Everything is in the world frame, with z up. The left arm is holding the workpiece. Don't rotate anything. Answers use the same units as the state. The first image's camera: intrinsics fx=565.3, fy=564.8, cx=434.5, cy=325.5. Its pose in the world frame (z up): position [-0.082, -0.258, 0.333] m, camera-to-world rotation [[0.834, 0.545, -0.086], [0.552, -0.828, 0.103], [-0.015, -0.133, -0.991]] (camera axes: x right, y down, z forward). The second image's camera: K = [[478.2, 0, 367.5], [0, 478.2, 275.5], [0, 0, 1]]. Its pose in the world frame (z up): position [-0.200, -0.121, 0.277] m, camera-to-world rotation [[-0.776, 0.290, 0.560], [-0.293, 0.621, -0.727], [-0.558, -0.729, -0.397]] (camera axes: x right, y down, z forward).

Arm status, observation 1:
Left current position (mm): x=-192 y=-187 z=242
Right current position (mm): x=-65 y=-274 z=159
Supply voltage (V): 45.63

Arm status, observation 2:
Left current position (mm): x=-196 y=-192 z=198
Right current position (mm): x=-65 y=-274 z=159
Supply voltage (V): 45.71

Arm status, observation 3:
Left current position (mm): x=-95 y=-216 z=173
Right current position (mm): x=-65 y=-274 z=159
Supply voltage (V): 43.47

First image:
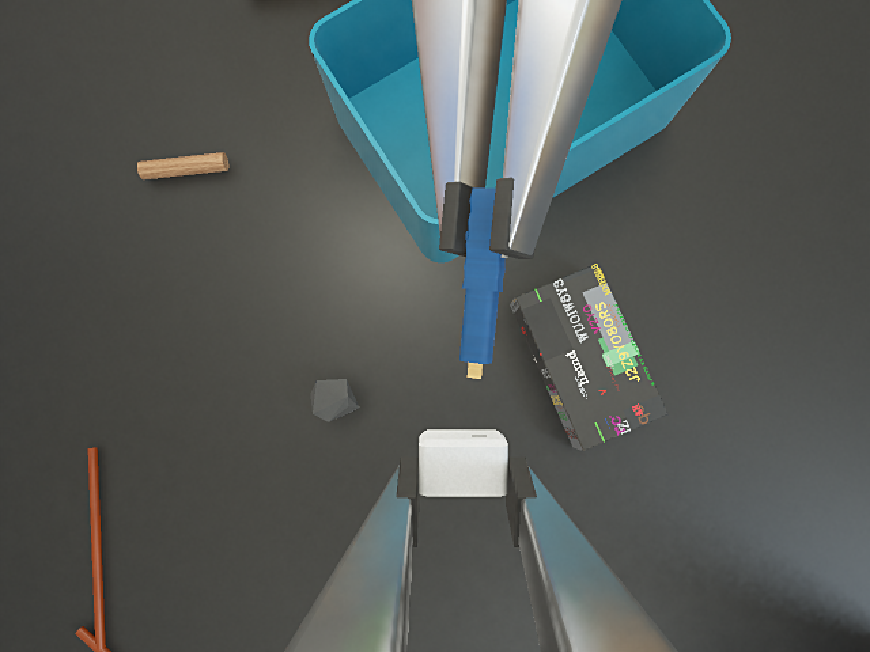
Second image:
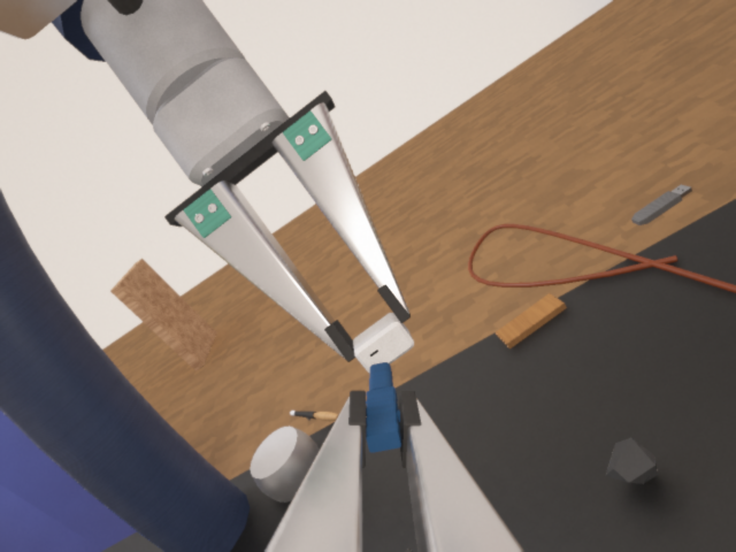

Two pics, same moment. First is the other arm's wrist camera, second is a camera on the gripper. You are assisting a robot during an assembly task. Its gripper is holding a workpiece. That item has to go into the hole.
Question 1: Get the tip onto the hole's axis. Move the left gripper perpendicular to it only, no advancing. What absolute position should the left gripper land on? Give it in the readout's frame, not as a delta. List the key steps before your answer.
Now at x=-95 y=-216 z=173
Move by x=1 y=1 z=0
x: -95 + 1 = -94
y: -216 + 1 = -215
z: 173 + 0 = 173
Answer: x=-94 y=-215 z=173

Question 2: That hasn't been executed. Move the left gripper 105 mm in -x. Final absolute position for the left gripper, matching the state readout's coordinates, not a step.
x=-200 y=-216 z=173
